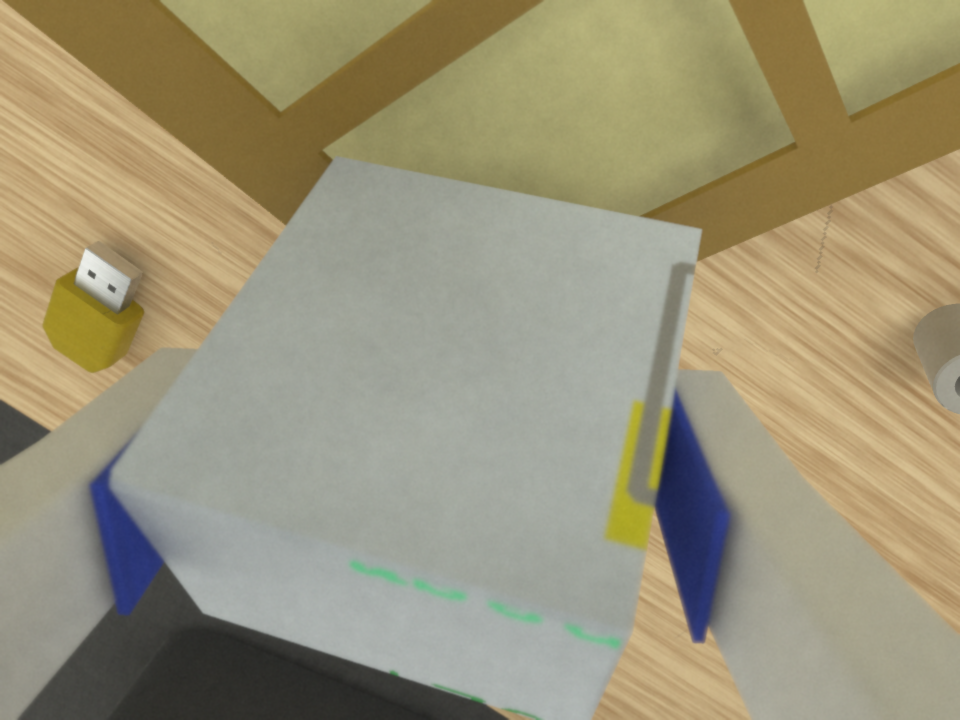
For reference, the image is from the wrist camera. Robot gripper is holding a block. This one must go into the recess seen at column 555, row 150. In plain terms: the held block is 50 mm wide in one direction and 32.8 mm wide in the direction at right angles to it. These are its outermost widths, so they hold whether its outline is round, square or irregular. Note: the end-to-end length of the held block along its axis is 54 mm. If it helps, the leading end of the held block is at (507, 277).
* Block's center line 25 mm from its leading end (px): (455, 407)
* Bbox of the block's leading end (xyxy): [343, 158, 696, 380]
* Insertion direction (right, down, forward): [0.01, -0.80, 0.60]
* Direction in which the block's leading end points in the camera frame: [0.28, -0.74, 0.61]
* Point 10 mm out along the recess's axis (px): (559, 198)
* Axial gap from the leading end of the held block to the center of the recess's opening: 9.6 mm
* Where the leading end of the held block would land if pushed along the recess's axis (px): (507, 232)
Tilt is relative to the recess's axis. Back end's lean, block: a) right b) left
b
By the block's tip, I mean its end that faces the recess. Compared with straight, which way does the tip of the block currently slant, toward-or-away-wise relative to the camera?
Away from the camera
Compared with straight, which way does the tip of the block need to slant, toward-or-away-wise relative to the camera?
Toward the camera
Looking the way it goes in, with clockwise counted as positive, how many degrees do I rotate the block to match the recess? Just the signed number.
-36
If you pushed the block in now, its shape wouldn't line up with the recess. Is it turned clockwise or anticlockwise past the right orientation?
It's turned clockwise past it.
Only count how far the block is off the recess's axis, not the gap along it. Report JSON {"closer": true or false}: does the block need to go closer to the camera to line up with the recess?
{"closer": true}
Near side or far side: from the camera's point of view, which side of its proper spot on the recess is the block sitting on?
Far side
